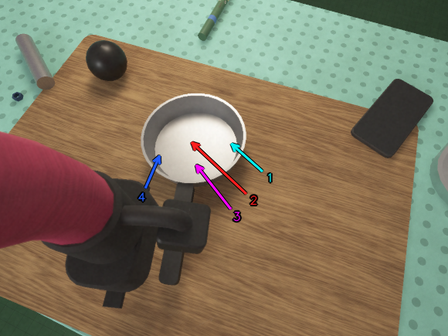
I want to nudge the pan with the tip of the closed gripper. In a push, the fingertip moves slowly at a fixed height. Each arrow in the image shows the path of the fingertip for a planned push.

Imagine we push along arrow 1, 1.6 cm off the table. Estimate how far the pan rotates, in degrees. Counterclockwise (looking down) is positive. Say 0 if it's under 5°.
15
